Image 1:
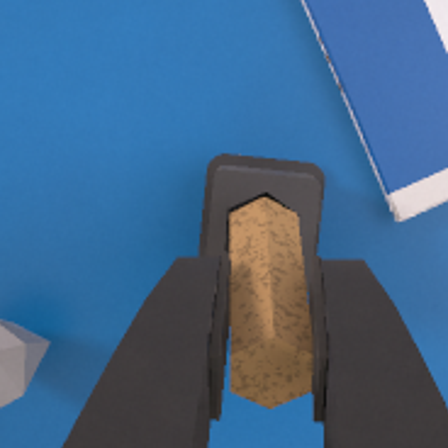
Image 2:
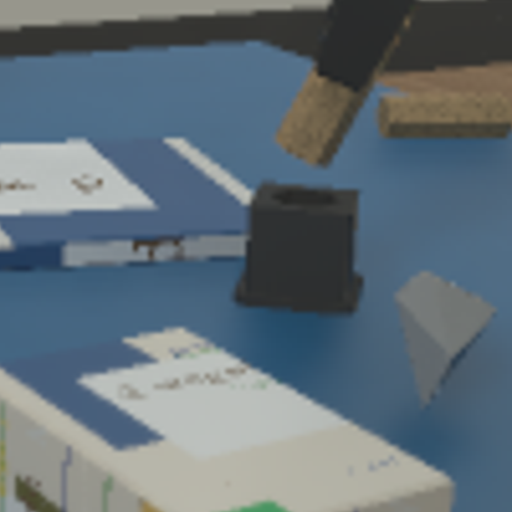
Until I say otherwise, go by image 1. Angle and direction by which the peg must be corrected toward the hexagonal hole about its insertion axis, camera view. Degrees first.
5° clockwise
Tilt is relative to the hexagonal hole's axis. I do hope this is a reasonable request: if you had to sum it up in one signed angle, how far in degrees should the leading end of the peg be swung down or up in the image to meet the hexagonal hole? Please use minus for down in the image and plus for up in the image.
-25°
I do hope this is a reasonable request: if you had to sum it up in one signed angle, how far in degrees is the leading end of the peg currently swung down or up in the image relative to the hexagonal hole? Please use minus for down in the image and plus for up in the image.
+25°
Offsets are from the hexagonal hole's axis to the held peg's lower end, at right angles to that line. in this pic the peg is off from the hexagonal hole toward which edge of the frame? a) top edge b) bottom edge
a
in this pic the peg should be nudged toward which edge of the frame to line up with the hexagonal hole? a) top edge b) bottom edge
b
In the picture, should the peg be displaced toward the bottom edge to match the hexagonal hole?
Yes
